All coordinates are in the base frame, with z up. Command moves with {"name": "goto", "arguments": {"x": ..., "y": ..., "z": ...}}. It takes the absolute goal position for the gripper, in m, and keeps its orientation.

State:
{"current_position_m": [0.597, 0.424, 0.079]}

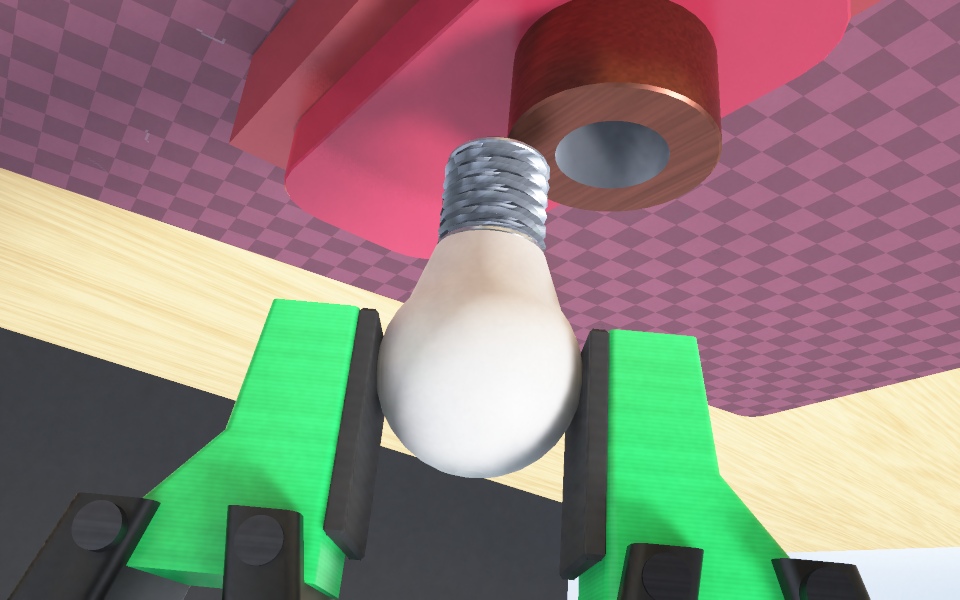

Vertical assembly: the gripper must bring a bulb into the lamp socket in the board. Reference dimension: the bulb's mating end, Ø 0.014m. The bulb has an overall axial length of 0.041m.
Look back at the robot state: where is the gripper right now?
[0.597, 0.424, 0.079]
